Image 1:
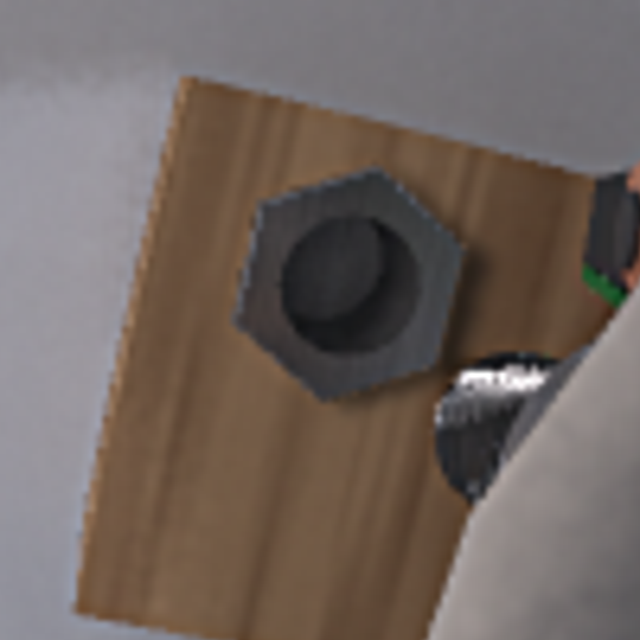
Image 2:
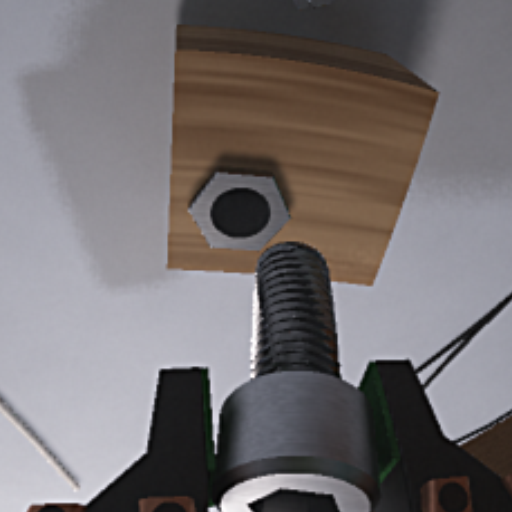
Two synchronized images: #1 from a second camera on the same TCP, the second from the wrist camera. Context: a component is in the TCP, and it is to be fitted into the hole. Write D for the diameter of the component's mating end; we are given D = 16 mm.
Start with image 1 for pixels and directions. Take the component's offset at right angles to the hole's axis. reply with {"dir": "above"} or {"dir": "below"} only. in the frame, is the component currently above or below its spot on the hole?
{"dir": "below"}

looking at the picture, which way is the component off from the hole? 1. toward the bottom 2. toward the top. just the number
1
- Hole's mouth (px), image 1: [350, 286]
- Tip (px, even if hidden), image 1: [510, 432]
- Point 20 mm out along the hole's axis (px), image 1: [378, 312]
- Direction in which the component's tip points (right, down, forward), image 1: [-0.19, -0.09, 0.98]
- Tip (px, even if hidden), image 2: [291, 269]
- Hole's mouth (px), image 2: [240, 213]
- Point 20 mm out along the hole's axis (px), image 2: [247, 253]
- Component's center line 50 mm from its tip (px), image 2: [296, 480]
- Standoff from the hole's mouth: 40.7 mm
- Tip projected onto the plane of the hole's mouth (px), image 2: [267, 182]
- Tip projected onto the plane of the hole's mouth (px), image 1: [425, 353]
